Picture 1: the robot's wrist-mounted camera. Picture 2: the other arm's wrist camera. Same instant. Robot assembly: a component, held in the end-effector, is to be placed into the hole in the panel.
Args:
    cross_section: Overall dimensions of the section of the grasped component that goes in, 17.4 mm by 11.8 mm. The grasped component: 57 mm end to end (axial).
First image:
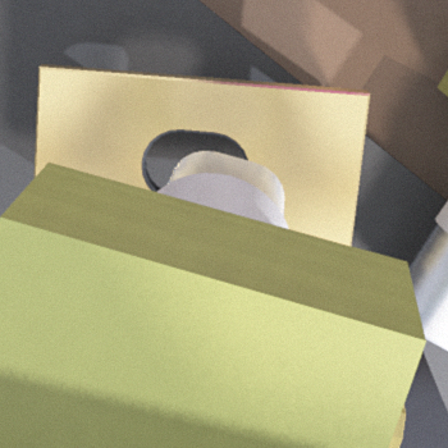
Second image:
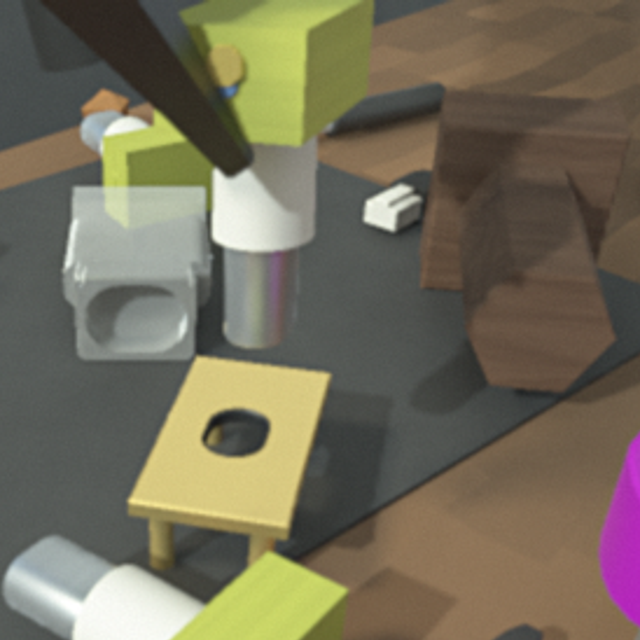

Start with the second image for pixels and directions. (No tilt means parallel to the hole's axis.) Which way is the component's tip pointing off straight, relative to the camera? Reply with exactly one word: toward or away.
toward
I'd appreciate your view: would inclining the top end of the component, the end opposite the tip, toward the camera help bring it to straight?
Yes
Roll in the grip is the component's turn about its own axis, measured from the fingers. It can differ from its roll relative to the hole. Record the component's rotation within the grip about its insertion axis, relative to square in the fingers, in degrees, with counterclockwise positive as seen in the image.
-9°
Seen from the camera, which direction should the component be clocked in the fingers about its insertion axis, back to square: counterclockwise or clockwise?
counterclockwise
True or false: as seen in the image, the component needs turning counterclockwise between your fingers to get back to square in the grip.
True
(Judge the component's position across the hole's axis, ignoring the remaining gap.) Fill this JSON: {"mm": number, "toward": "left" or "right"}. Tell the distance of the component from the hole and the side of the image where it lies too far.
{"mm": 3.8, "toward": "right"}
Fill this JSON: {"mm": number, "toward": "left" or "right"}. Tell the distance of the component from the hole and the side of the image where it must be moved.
{"mm": 3.8, "toward": "left"}
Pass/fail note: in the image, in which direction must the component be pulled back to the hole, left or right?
Left
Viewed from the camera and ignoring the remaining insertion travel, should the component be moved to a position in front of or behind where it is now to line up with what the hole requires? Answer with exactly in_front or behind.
behind
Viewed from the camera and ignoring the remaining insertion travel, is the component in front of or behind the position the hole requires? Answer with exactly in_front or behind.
in_front
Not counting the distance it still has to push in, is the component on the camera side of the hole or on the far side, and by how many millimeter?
On the camera side, 5.7 mm.
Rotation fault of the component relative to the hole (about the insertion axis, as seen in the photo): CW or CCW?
CW
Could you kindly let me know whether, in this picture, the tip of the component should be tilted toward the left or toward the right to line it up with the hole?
The tip should be tilted toward the left.
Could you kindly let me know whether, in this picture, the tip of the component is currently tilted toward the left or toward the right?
The tip is tilted toward the right.
